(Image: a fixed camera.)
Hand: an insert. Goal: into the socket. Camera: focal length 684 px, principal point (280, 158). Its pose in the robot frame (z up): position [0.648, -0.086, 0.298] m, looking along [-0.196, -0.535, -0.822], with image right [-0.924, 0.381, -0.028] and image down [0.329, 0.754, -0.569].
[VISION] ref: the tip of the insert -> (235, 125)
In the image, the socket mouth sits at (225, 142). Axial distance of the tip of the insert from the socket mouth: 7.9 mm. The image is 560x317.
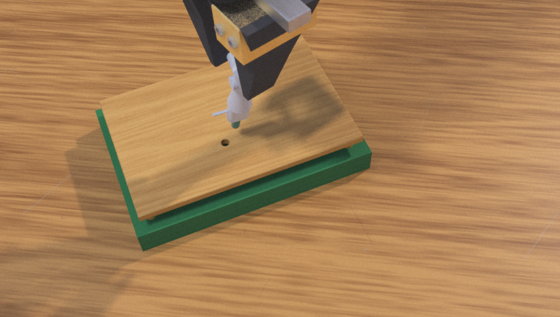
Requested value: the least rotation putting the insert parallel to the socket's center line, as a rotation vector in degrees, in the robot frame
[15, 4, 0]
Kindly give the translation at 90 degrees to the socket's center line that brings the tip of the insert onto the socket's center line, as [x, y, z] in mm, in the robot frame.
[6.9, 2.3, 0.0]
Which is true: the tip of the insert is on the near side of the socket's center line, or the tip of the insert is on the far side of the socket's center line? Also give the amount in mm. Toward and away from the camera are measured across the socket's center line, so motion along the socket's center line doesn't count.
3.9 mm to the far side
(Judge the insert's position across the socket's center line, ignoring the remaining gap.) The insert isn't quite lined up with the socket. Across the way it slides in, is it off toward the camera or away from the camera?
away
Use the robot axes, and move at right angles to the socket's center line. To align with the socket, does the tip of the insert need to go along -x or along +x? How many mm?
6.9 mm +x
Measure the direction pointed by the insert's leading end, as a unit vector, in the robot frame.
[0.07, -0.26, -0.96]
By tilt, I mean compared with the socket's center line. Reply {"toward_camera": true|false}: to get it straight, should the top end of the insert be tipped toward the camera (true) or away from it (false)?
{"toward_camera": false}
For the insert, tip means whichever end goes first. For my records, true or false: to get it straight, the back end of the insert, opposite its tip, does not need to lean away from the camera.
False
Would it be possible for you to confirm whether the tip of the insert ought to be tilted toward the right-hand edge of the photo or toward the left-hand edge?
It ought to be tilted toward the right-hand edge.
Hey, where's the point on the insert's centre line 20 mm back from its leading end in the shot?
(238, 106)
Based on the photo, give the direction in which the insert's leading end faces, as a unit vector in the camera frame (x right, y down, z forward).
[-0.14, 0.38, 0.92]
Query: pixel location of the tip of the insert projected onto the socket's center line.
(223, 133)
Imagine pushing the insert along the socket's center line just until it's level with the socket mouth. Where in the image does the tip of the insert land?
(236, 134)
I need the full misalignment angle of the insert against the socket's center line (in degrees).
16
